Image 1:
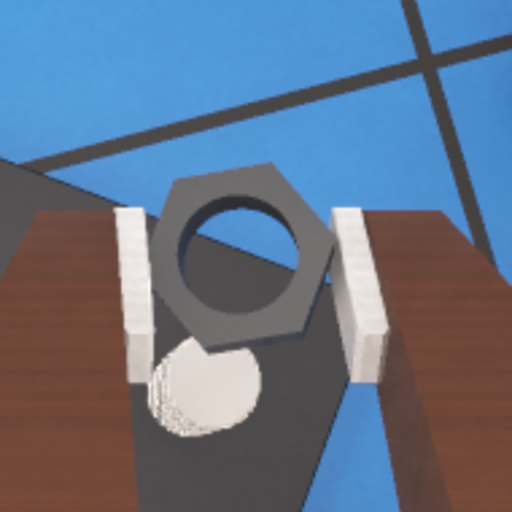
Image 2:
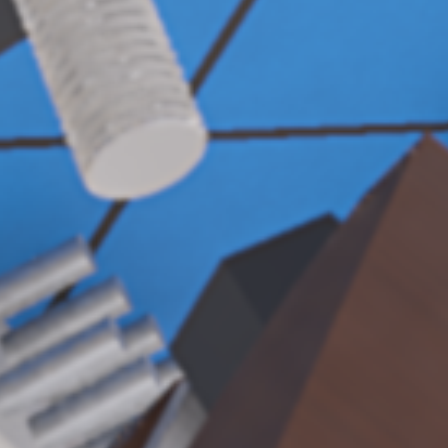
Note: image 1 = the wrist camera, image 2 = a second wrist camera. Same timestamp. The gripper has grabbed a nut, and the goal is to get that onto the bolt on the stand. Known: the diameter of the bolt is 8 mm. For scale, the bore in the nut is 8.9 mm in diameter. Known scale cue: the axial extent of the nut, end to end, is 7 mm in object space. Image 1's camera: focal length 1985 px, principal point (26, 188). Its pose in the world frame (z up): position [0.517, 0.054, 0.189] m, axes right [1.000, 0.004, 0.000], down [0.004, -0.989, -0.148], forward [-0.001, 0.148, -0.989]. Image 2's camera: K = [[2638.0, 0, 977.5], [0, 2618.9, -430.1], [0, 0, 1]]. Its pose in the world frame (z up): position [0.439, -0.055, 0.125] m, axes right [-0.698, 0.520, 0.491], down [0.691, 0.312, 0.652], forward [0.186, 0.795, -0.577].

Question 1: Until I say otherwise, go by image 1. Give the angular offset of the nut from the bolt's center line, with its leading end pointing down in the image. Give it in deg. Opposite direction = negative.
1.2
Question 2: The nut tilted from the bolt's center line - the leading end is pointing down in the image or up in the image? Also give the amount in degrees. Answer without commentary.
down, 1.2°
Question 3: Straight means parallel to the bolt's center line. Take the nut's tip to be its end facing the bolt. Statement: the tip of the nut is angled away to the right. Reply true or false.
true
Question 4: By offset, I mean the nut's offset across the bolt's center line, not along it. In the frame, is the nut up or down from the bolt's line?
It's up from the line in the frame.
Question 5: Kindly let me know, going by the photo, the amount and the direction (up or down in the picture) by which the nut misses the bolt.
Up, 8 mm
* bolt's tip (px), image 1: (213, 380)
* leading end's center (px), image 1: (241, 266)
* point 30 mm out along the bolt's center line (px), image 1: (255, 357)
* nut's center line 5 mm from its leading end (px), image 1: (238, 257)
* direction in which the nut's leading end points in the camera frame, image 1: [0.15, 0.17, 0.97]
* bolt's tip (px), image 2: (147, 161)
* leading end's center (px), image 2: (274, 295)
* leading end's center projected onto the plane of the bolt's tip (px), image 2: (231, 192)
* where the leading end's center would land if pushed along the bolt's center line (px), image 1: (230, 277)
